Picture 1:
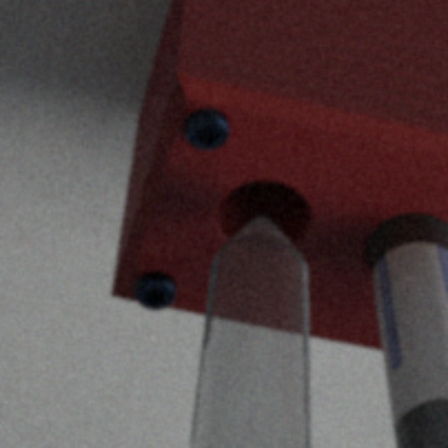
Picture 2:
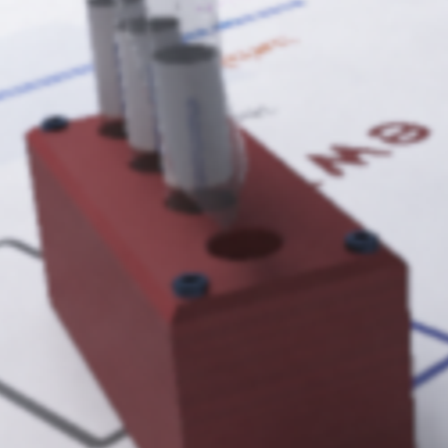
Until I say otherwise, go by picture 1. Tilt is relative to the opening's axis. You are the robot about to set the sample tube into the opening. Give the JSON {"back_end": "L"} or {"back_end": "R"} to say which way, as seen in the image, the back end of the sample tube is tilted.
{"back_end": "L"}
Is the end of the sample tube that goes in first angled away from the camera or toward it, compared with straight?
away
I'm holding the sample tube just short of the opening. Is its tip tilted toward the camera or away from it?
Away from the camera.
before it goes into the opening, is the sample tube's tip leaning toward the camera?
no
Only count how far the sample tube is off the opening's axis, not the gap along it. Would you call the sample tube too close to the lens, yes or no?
Yes
